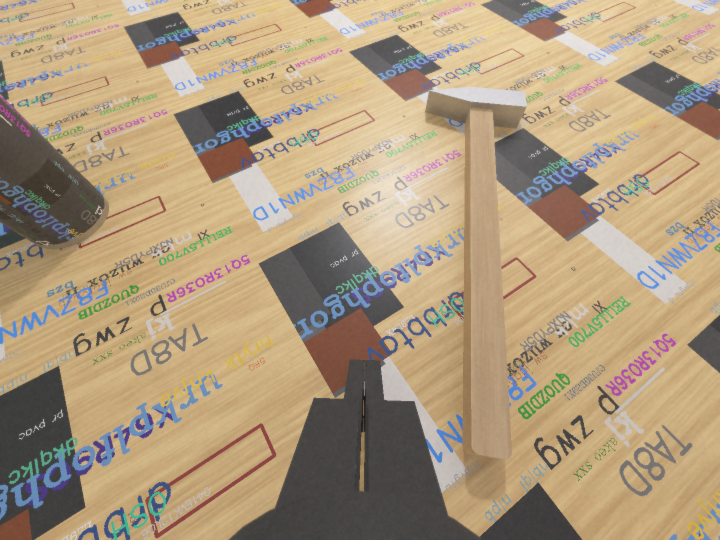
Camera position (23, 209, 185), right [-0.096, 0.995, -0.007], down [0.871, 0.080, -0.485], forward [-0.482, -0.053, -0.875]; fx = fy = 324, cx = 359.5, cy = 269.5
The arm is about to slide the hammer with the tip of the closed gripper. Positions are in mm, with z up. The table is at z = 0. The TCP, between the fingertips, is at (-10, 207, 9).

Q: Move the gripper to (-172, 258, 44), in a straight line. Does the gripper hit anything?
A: No

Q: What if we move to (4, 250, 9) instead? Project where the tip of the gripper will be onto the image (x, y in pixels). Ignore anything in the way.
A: (448, 414)

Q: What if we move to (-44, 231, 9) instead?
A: (412, 320)

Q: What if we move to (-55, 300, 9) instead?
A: (532, 313)

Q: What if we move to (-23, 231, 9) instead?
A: (412, 358)
